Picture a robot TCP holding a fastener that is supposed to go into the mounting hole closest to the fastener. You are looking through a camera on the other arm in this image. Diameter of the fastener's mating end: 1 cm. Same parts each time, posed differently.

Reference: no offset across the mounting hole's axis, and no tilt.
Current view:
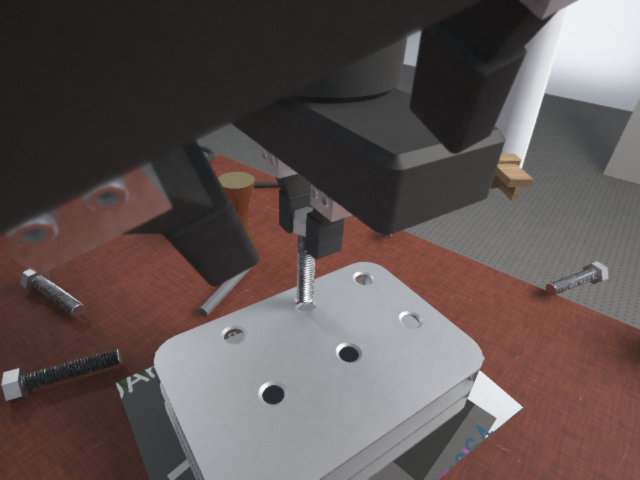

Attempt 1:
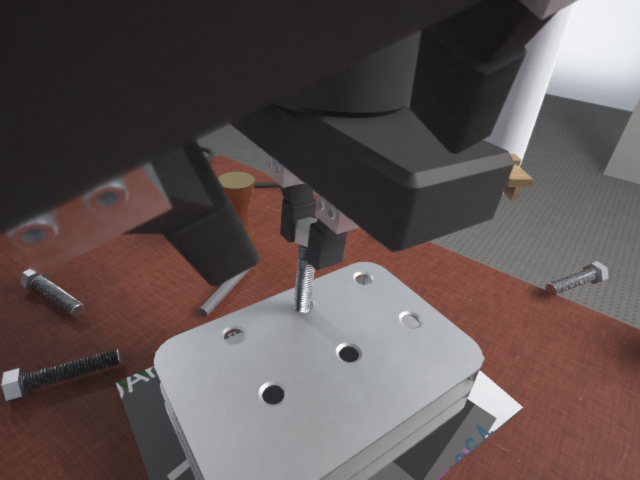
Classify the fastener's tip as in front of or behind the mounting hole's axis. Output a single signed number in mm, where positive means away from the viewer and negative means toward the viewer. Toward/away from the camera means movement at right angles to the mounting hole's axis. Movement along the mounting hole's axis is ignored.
-3.6
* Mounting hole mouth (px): (304, 304)

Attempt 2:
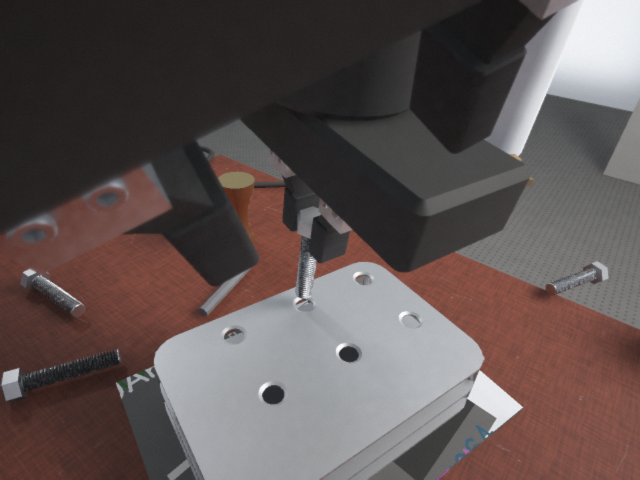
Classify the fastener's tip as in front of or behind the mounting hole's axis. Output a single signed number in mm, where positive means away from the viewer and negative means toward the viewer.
1.3
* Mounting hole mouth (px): (304, 304)
